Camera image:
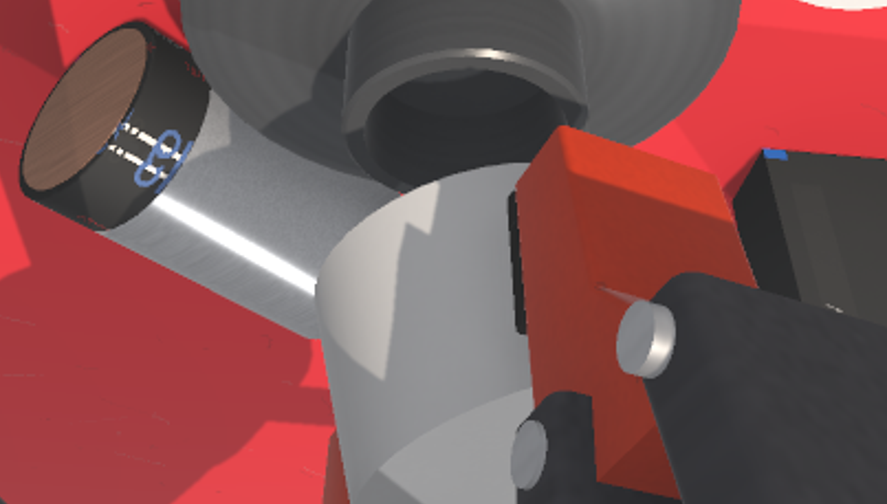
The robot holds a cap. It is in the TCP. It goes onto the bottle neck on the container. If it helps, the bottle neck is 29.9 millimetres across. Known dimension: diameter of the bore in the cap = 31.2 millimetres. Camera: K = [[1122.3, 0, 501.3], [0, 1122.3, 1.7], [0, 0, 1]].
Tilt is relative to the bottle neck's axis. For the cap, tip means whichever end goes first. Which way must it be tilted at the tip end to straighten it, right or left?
right
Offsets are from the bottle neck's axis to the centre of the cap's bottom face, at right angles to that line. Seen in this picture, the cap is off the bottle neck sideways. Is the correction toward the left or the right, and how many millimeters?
Toward the left, 0.8 mm
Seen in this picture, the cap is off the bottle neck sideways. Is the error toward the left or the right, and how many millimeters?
Toward the right, 0.8 mm
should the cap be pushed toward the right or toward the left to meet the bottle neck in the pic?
toward the left
